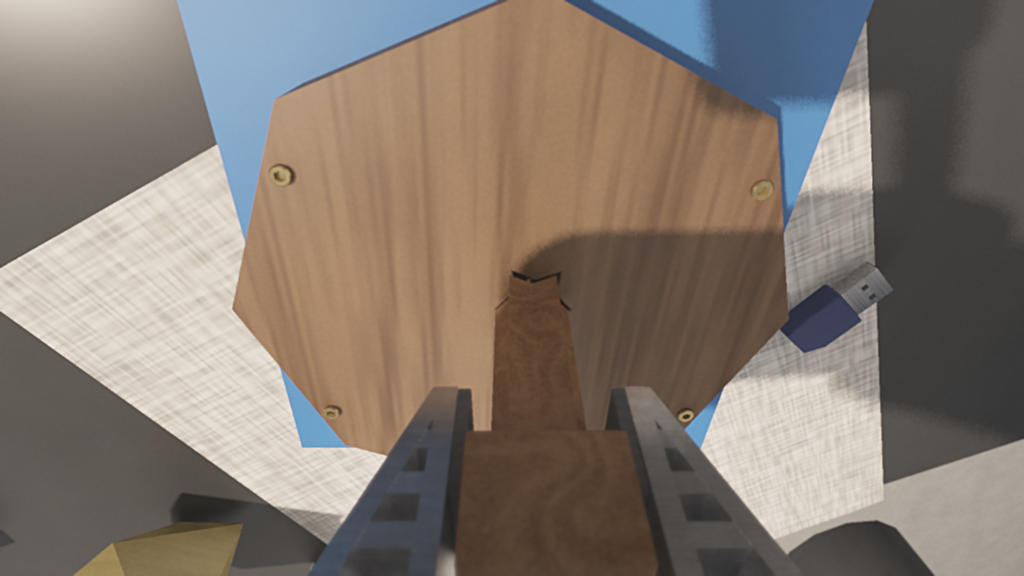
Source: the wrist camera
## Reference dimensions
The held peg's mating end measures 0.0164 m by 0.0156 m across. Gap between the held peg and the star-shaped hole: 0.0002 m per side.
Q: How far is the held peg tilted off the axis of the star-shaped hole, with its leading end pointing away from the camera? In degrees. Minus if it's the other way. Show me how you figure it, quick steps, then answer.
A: Leading end at (531, 301)
50 mm back along its center line: (545, 515)
If it were straight, that would be at (557, 505)
The difference has a component of 9.0 px away from the camera
At about 4.25 px/mm, that's 9.0 / 4.25 = 2.1 mm
Its rear end leans asin(2.1 / 50) = 2° that way, so its leading end points toward the camera
=> -2

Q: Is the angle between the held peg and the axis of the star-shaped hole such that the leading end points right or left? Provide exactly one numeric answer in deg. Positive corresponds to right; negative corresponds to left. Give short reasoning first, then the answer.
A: Leading end at (531, 301)
50 mm back along its center line: (545, 515)
If it were straight, that would be at (557, 505)
The difference has a component of 13.3 px left
At about 7.2 px/mm, that's 13.3 / 7.2 = 1.8 mm
Its rear end leans asin(1.8 / 50) = 2° that way, so its leading end points right
=> 2

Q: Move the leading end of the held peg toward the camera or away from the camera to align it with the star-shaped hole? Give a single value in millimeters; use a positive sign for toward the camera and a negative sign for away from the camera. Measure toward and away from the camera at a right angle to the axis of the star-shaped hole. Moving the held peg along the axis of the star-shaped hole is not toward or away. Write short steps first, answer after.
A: Leading end at (531, 301), star-shaped hole at (534, 299)
Gap along the axis ≈ 1.5 mm
Pushed straight in, it lands at (531, 297)
Its miss has a component of 2.4 px toward the camera
Scale that way ≈ 3.65 px/mm
Offset = 2.4 / 3.65 = 0.7 mm
=> -0.7

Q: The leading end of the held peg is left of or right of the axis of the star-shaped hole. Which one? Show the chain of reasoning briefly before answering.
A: Leading end at (531, 301), star-shaped hole at (534, 299)
Gap along the axis ≈ 1.5 mm
Pushed straight in, it lands at (531, 297)
Its miss has a component of 2.7 px left
Scale that way ≈ 4.42 px/mm
Offset = 2.7 / 4.42 = 0.6 mm
=> left

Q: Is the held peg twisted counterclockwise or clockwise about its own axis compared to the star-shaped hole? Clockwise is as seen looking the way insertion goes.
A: counterclockwise

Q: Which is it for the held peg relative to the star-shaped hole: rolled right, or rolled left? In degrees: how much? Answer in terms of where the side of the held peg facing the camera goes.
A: left, 3 degrees
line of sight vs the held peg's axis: 37 degrees
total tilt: 3 degrees
